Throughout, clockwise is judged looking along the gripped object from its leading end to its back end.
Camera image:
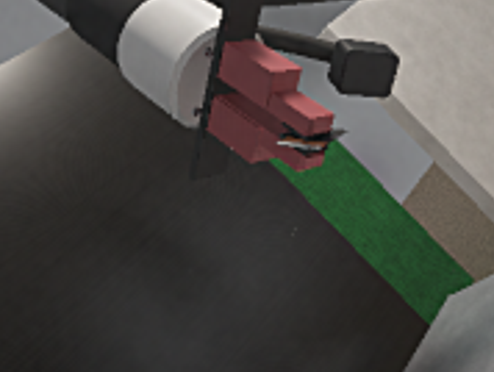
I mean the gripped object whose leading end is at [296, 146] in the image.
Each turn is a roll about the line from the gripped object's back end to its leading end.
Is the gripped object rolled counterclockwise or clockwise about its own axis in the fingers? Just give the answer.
counterclockwise
